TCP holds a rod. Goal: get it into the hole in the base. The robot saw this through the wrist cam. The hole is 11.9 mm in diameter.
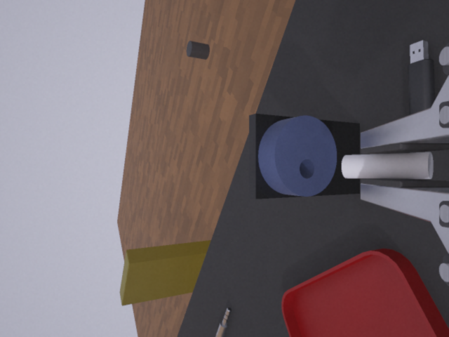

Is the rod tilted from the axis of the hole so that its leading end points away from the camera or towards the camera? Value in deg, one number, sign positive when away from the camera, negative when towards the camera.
-20
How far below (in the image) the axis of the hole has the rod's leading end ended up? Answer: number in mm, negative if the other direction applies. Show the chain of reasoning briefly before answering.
Leading end at (346, 166), hole at (307, 168)
Gap along the axis ≈ 41.3 mm
Pushed straight in, it lands at (290, 167)
Its miss has a component of 1.8 px up in the image
Scale that way ≈ 1.66 px/mm
Offset = 1.8 / 1.66 = 1.1 mm
=> -1.1
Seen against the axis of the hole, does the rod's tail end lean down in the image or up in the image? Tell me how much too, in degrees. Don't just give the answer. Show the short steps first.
Leading end at (346, 166)
30 mm back along its center line: (418, 165)
If it were straight, that would be at (407, 166)
The difference has a component of 0.4 px up in the image
At about 2.49 px/mm, that's 0.4 / 2.49 = 0.2 mm
Its tail end leans asin(0.2 / 30) = 0° that way
=> 0°
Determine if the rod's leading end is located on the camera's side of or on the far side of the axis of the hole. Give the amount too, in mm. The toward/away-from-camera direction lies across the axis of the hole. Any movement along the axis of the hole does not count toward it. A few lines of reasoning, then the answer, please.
Leading end at (346, 166), hole at (307, 168)
Gap along the axis ≈ 41.3 mm
Pushed straight in, it lands at (290, 167)
Its miss has a component of 16.7 px towards the camera
Scale that way ≈ 1.29 px/mm
Offset = 16.7 / 1.29 = 12.9 mm
=> 12.9 mm to the camera's side
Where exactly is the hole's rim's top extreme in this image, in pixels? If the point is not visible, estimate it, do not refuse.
(307, 159)
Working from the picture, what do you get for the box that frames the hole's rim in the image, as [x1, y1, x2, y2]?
[299, 159, 314, 178]
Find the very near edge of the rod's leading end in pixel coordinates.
(341, 166)
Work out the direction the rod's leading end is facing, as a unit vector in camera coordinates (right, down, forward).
[-0.73, 0.01, 0.68]
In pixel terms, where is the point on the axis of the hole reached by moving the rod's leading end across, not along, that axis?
(364, 168)
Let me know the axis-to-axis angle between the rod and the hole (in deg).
20
